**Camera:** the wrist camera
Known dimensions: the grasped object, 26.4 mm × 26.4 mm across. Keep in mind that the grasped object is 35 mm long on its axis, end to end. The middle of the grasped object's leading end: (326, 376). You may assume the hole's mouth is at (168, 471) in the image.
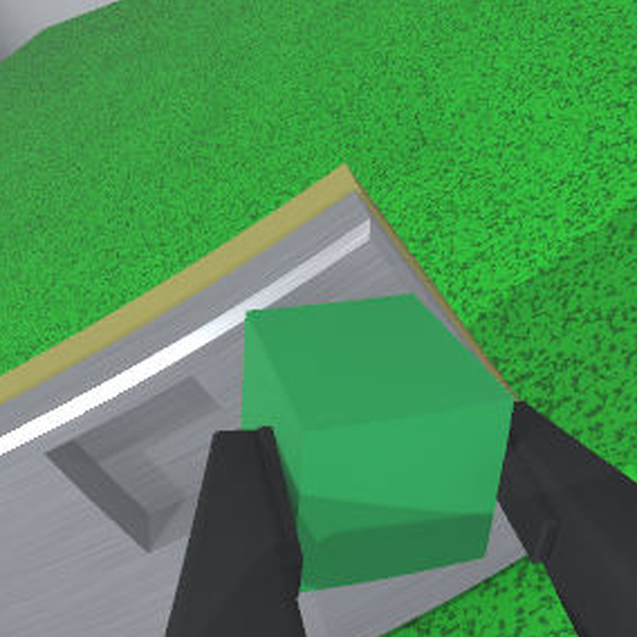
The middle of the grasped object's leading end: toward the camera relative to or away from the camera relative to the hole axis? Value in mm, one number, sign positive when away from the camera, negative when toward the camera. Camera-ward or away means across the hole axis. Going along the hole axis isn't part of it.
-19.6

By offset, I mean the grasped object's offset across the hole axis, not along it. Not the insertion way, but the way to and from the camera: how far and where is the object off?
19.6 mm too close to the camera

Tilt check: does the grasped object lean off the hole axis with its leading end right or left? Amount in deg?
left, 7°

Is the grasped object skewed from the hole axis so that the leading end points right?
no

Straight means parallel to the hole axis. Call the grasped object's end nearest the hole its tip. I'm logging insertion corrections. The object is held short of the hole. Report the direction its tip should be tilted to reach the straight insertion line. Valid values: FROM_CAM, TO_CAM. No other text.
TO_CAM
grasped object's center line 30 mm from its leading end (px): (389, 480)
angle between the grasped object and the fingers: 6°
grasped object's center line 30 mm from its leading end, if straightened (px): (362, 497)
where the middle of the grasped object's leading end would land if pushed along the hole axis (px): (320, 358)
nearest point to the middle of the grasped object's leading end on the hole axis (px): (169, 491)
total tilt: 8°
